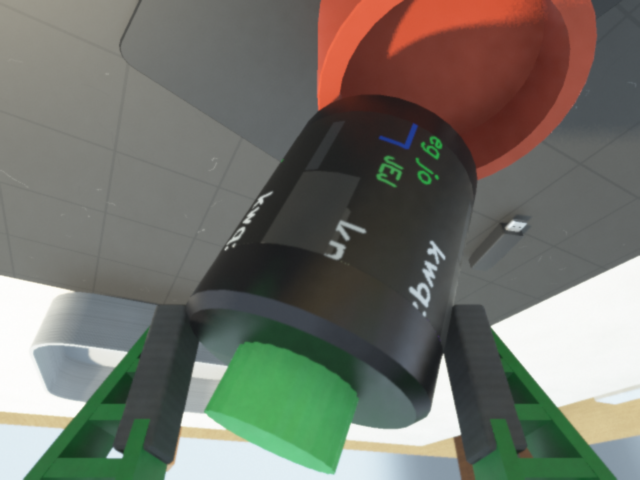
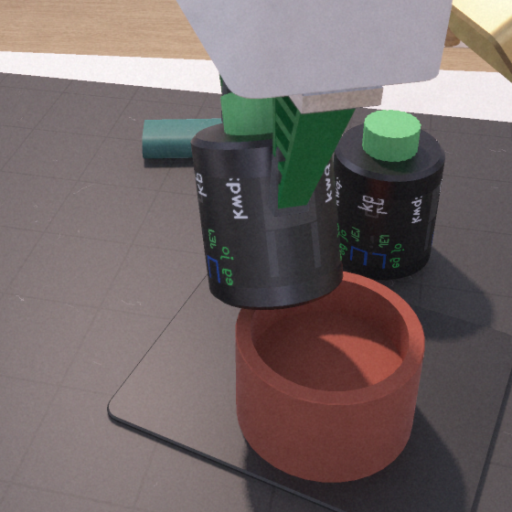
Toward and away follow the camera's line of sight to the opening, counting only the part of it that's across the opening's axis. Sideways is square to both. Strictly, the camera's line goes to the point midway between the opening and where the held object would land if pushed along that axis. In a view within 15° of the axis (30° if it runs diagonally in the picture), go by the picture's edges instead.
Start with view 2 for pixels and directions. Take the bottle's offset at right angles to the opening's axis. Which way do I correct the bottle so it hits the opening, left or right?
right
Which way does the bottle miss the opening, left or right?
left
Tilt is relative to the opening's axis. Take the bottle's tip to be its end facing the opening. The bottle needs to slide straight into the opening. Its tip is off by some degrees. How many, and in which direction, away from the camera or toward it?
20 degrees, toward the camera.
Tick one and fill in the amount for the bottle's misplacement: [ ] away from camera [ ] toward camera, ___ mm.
Away from camera, 9 mm
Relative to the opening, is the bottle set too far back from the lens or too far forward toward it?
Too far back from the lens, 9 mm.
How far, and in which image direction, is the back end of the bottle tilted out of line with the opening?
8° to the left
